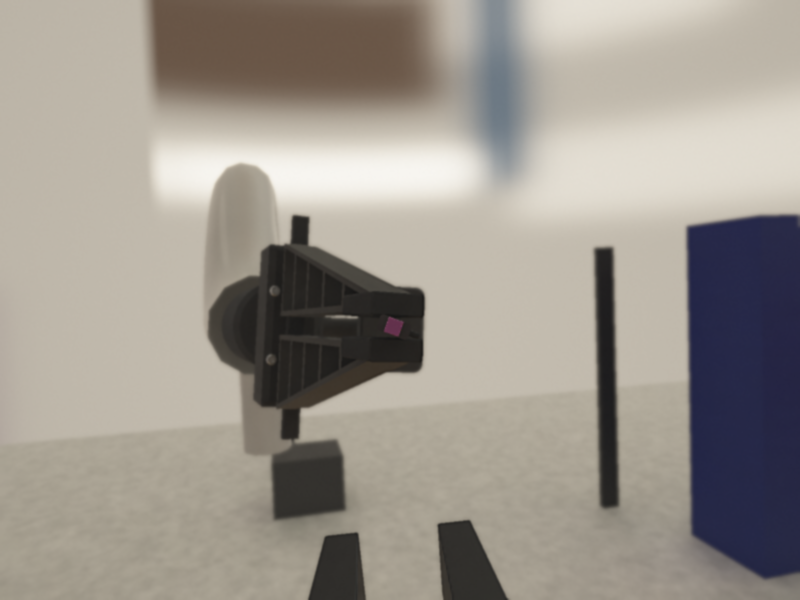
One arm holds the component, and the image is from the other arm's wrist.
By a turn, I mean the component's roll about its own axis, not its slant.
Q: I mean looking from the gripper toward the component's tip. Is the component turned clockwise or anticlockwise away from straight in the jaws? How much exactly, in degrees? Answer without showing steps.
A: anticlockwise, 18.2 deg

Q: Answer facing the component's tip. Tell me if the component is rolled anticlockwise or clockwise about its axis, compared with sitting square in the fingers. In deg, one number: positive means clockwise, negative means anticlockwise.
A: 18.2

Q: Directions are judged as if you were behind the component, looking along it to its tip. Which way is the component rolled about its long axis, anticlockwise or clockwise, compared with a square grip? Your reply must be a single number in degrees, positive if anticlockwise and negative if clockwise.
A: 18.2
